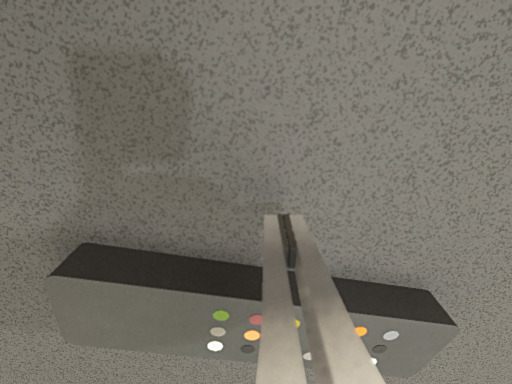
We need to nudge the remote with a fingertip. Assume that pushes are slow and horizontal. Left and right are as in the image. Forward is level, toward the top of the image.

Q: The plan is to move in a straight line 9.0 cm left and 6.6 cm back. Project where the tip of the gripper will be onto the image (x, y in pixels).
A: (98, 329)

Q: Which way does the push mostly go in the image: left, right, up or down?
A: left

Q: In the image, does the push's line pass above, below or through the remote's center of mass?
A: Above it

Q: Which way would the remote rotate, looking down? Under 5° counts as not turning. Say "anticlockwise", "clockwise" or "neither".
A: anticlockwise
